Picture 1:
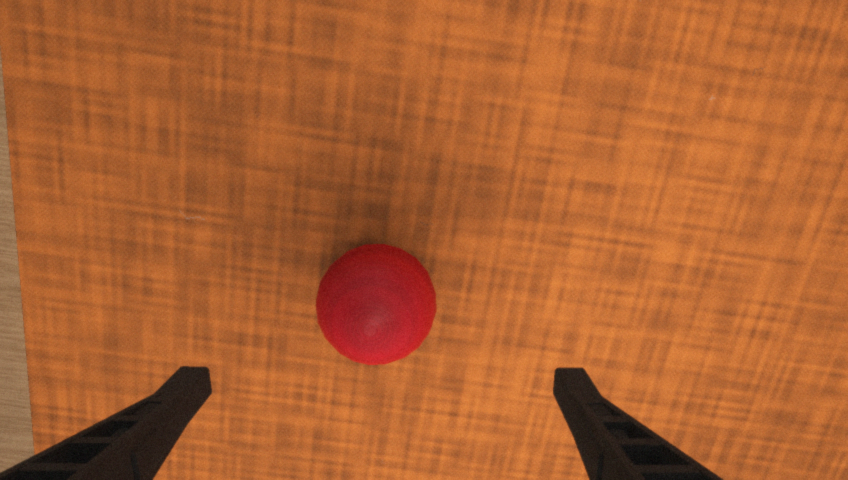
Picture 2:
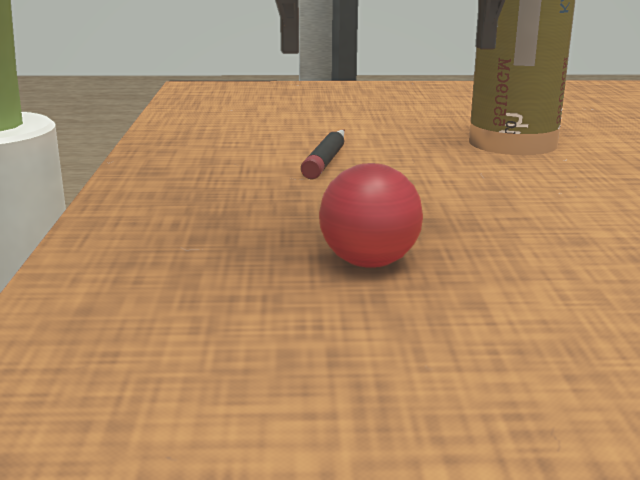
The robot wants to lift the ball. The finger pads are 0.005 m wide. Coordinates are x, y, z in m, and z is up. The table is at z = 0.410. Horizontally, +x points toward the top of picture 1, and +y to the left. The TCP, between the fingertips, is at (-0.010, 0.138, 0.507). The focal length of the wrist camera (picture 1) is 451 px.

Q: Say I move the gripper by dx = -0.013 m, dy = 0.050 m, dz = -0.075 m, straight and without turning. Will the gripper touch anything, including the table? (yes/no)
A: yes
